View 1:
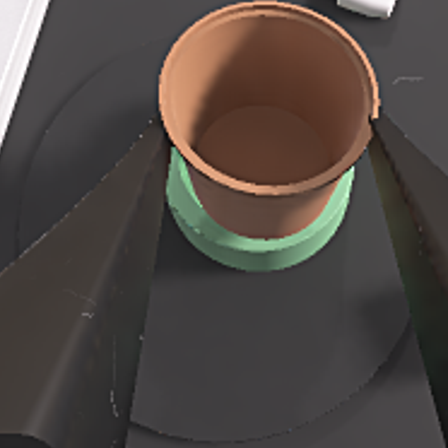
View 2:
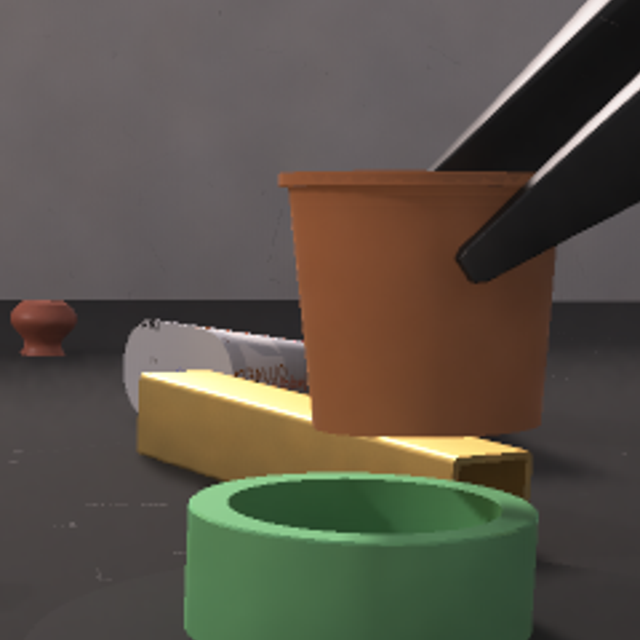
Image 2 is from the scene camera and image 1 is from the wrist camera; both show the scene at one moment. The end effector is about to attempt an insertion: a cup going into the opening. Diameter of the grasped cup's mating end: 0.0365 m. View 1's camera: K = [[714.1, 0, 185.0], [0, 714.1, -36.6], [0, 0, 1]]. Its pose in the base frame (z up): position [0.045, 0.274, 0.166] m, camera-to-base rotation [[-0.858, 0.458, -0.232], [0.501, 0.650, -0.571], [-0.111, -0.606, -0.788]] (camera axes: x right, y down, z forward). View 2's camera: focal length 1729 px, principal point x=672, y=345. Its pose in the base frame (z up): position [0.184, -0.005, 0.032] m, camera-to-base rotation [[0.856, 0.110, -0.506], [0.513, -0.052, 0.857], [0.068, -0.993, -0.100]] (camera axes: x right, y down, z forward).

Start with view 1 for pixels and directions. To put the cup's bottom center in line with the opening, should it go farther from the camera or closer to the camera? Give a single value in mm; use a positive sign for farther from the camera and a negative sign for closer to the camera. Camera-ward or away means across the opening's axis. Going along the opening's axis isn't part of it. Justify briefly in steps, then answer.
View 1: bottom at x=261, y=167, opening at x=254, y=149
View 2: bottom at x=428, y=424, opening at x=366, y=504
Let g be the gap along the axis, d the offset away from view 1's camera, and s the offset to the right in view 1
s ≈ 1.6 mm
In view 1 it looks -4.7 mm out along the axis: 0.39 g + 0.92 d - 0.01 s = -4.7
In view 2 it looks 13.1 mm out along the axis: 0.98 g - 0.07 d + 0.19 s = 13.1
Solving: g = 12.3 mm, d = -10.3 mm
Final answer: 10.3
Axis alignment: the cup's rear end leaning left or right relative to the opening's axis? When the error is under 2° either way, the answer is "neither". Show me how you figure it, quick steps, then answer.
Bottom at x=261, y=167
30 mm back along its center line: x=265, y=111
If it were straight, that would be at x=257, y=116
The difference has a component of 8.2 px right
At about 4.51 px/mm, that's 8.2 / 4.51 = 1.8 mm
Its rear end leans asin(1.8 / 30) = 3° that way, so its bottom points left
Final answer: Right
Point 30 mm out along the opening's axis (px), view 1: x=249, y=100
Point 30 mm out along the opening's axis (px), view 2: x=376, y=315
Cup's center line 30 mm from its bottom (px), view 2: x=426, y=238
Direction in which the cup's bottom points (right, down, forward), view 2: [0.00, 1.00, 0.07]
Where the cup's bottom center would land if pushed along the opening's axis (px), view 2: x=424, y=500
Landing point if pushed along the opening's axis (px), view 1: x=262, y=185
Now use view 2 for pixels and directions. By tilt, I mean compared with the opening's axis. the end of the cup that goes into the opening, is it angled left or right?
right
